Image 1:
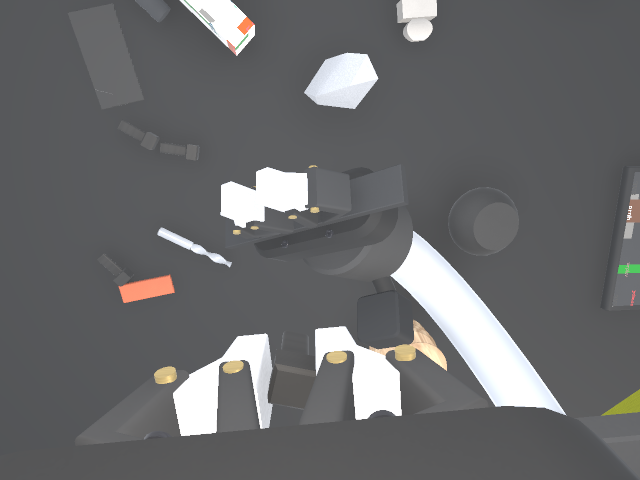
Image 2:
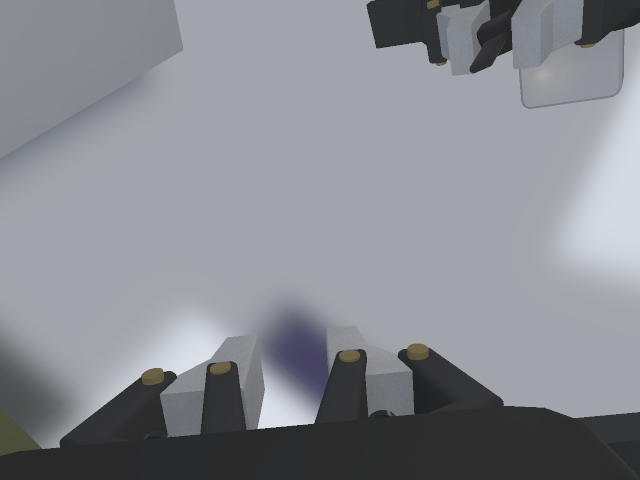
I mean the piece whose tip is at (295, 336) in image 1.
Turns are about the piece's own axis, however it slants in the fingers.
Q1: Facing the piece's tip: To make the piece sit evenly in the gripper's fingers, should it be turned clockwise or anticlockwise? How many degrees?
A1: 18° clockwise

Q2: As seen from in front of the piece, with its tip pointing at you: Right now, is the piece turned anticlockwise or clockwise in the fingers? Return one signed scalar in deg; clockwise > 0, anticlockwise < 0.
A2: -18

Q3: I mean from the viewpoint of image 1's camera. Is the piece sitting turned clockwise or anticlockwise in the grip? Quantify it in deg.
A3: 18° clockwise

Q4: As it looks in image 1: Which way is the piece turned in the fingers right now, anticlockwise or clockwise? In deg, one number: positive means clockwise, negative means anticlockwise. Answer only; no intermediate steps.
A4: 18
